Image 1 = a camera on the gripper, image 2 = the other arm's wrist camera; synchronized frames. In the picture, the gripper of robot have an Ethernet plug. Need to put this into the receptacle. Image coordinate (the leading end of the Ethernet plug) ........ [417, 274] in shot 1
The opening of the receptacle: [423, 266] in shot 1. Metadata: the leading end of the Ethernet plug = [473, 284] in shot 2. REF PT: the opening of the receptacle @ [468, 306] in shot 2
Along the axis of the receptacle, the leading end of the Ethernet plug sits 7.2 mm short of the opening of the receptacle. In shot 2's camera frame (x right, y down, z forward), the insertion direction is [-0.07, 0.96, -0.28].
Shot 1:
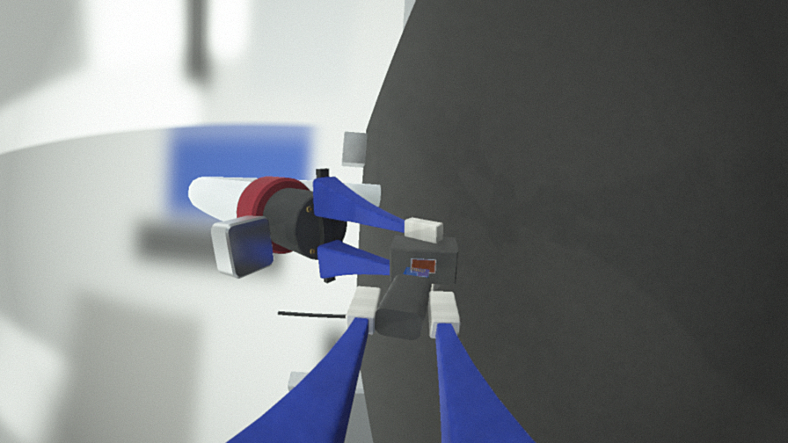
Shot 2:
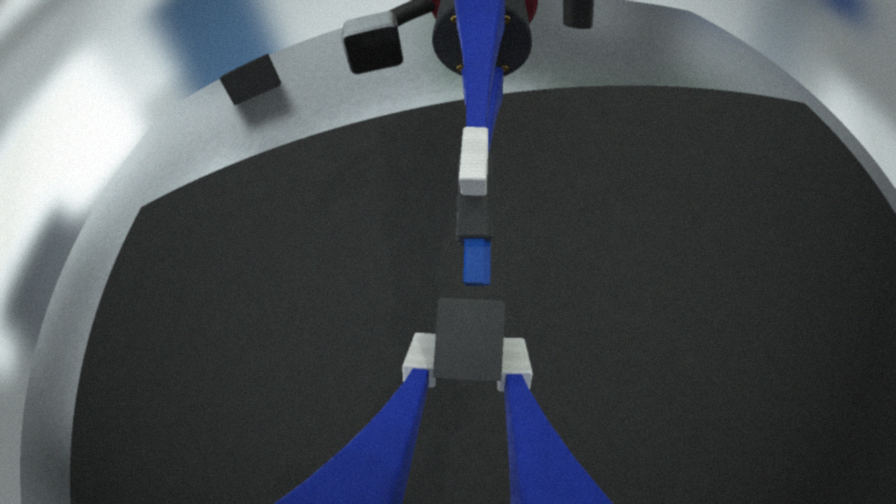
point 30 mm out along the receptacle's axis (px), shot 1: [420, 293]
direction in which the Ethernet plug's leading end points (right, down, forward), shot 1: [0.23, -0.22, 0.95]
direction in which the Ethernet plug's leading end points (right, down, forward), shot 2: [-0.04, 0.98, -0.19]
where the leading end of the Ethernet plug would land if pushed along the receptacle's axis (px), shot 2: [472, 305]
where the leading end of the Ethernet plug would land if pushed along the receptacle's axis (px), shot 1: [418, 268]
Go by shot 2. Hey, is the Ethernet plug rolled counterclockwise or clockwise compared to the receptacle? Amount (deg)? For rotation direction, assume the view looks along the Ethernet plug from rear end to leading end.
clockwise, 2 deg
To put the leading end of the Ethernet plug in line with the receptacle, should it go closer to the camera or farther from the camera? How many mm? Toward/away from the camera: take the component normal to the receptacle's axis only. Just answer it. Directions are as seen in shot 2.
farther, 2.6 mm
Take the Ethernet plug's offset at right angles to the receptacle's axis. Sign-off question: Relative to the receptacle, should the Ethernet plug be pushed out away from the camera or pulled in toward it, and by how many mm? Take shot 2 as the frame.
Out away from the camera, 2.6 mm
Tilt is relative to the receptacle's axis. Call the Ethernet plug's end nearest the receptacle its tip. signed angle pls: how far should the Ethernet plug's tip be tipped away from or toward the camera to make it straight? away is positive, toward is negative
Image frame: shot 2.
-6°
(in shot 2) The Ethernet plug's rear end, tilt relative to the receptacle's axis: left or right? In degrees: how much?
left, 1 deg
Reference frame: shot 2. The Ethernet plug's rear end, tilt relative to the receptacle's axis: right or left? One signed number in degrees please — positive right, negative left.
-1
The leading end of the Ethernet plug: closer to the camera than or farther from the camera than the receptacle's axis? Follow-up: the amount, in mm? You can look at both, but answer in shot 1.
farther, 1.6 mm
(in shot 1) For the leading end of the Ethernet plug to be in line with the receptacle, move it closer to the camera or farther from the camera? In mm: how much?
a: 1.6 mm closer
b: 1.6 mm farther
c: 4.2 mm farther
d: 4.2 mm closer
a
